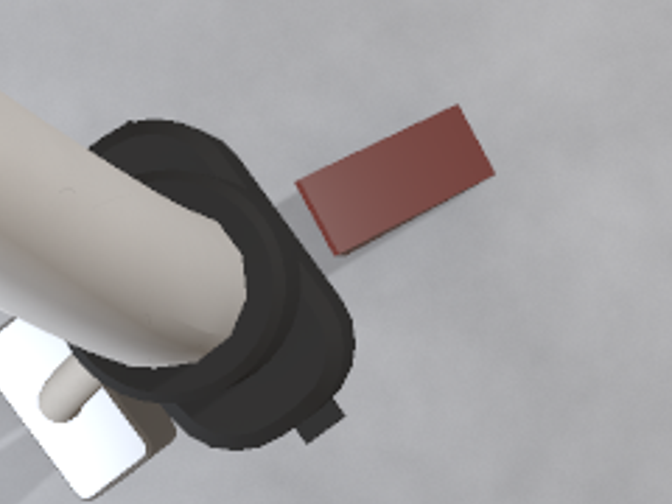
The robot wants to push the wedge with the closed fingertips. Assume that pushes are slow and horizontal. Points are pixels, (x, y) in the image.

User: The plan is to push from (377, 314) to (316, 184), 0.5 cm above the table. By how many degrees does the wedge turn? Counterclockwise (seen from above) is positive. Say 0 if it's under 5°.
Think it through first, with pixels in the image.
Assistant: In the image, it goes mostly up.
The center of mass is at (376, 190).
The push's line passes left of the center of mass.
Pushing up, left of the center of mass, turns it clockwise.
Answer: -58
